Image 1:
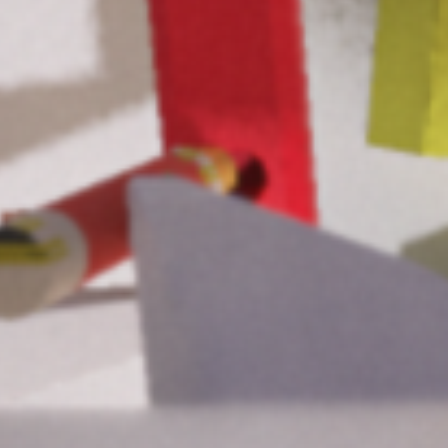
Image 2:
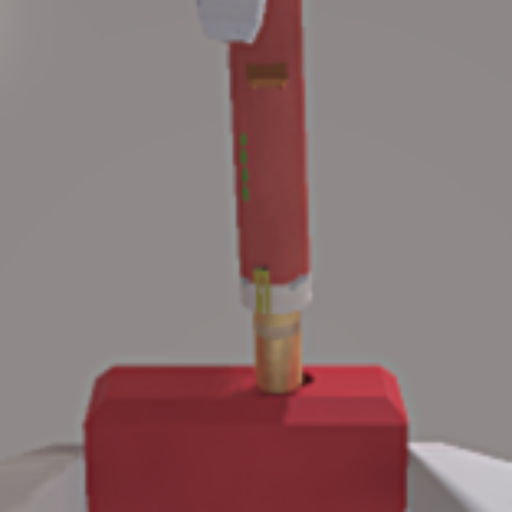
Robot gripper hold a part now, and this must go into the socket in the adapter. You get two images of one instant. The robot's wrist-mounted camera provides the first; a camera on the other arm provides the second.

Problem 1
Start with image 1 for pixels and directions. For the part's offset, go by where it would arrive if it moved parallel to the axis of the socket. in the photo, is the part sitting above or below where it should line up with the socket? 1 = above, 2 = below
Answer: 1
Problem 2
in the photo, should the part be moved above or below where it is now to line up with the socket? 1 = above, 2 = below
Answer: 2
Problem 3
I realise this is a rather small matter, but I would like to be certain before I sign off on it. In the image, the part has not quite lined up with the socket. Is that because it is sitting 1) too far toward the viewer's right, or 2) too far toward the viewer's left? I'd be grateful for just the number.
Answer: 2
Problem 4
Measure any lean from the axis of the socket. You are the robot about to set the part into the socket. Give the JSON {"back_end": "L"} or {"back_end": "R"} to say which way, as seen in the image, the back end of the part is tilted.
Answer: {"back_end": "L"}
